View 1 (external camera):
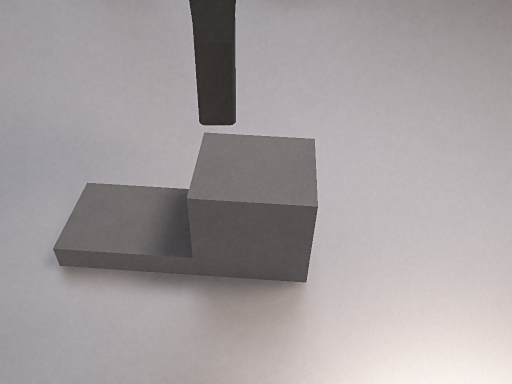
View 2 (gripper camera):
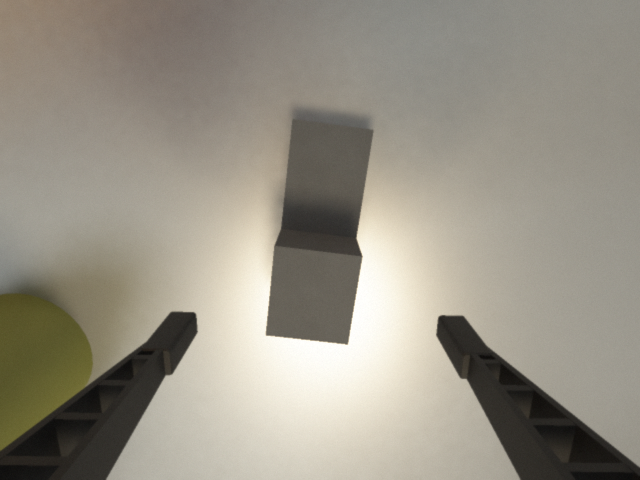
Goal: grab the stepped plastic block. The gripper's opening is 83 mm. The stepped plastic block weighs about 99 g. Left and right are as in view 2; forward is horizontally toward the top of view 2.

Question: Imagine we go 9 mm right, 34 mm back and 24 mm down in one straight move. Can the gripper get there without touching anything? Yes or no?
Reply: Yes
